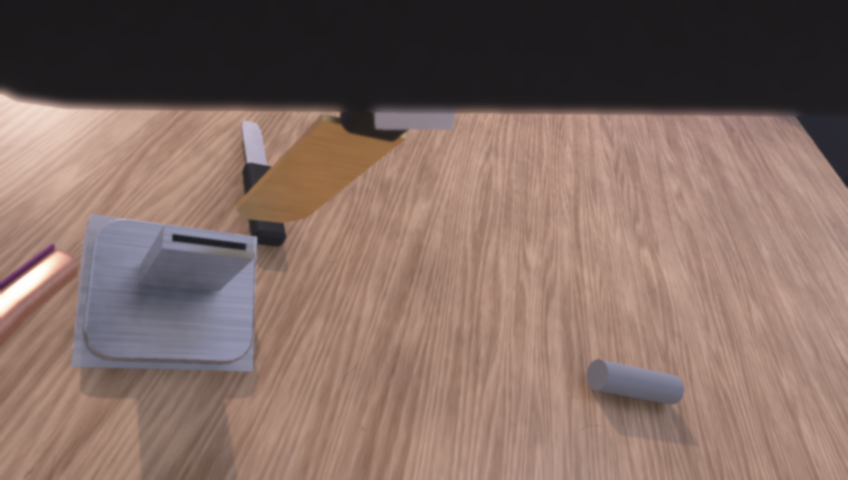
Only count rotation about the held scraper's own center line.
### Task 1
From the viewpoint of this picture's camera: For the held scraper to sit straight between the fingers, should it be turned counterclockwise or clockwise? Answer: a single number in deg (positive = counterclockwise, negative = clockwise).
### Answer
-7

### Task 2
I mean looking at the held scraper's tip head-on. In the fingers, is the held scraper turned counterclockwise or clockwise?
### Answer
clockwise

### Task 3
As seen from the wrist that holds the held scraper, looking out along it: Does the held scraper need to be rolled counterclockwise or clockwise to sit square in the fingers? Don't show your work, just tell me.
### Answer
clockwise

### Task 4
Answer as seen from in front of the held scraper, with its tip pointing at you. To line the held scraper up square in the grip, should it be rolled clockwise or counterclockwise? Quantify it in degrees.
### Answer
counterclockwise, 7 degrees
